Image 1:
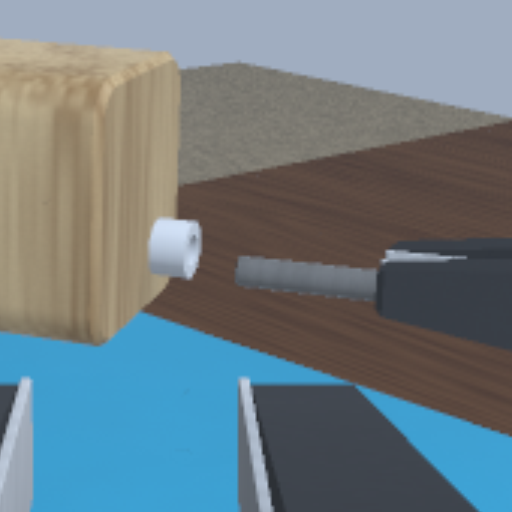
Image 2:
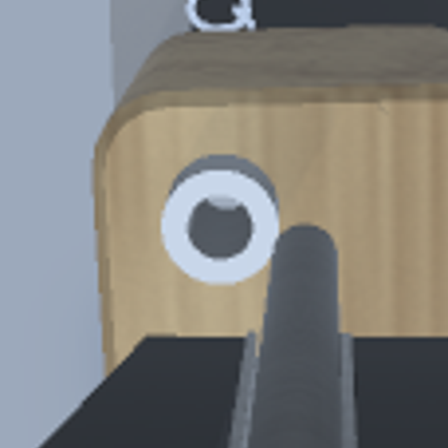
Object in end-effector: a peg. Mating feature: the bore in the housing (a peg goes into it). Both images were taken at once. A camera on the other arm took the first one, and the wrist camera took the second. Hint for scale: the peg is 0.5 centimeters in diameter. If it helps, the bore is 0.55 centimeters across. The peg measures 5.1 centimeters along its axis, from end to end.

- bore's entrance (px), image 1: (192, 250)
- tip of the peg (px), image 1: (238, 270)
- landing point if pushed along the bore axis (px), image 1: (180, 263)
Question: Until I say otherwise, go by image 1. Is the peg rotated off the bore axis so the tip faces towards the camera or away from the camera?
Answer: towards
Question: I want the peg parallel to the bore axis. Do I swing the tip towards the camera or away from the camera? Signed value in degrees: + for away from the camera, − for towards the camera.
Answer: +2
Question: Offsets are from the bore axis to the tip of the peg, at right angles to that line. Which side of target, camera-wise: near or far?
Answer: Near.
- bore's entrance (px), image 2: (220, 227)
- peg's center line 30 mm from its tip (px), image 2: (297, 404)
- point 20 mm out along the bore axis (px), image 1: (307, 264)
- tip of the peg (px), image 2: (304, 254)
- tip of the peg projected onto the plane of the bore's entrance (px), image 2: (302, 221)
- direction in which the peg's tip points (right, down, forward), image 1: [-0.96, -0.09, 0.26]
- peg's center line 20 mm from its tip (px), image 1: (359, 284)
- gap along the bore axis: 10.0 mm
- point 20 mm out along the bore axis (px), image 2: (209, 301)
